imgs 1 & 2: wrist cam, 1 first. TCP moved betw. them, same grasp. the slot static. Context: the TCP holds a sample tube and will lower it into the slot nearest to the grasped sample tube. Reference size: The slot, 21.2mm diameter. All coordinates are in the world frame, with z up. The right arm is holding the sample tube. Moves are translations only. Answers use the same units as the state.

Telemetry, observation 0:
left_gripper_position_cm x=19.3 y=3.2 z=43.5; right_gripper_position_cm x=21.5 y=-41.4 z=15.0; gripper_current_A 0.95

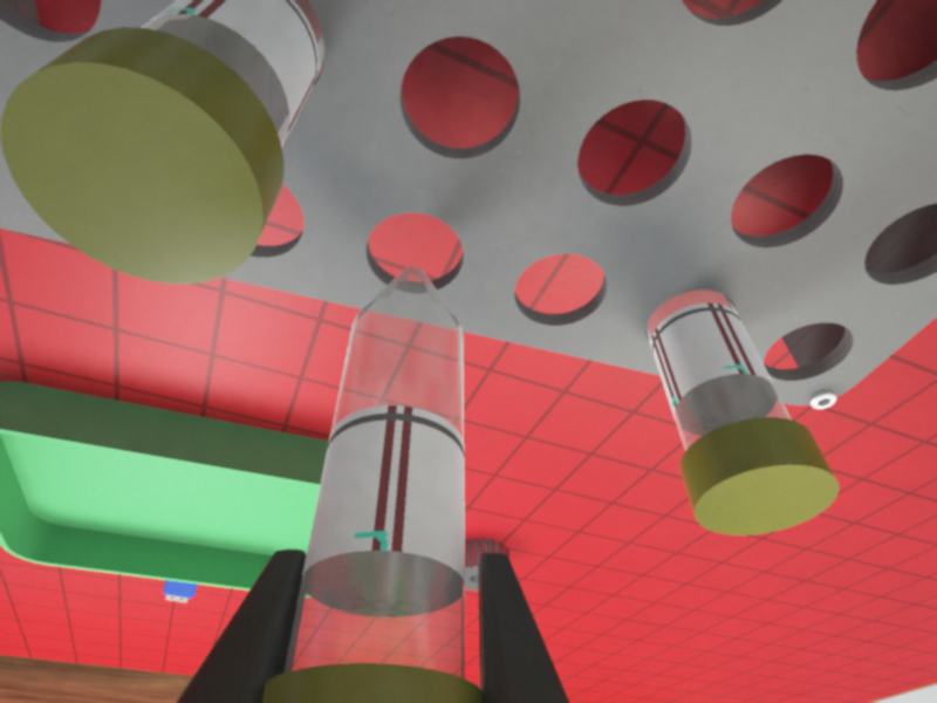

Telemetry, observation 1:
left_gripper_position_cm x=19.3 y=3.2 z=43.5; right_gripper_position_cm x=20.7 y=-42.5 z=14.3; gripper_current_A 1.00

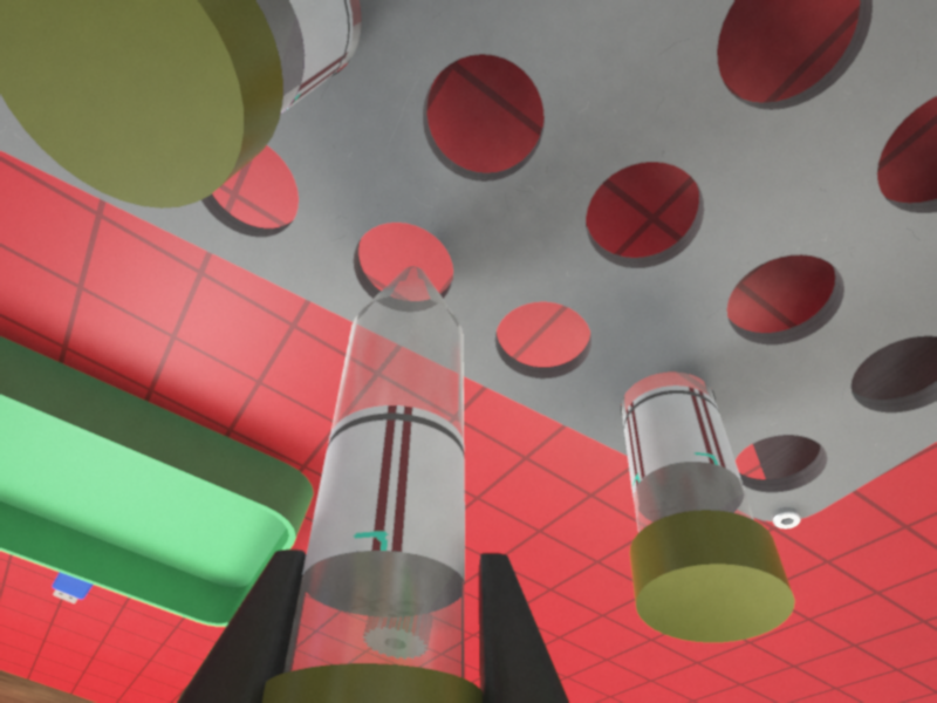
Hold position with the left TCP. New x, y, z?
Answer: x=19.3 y=3.2 z=43.5
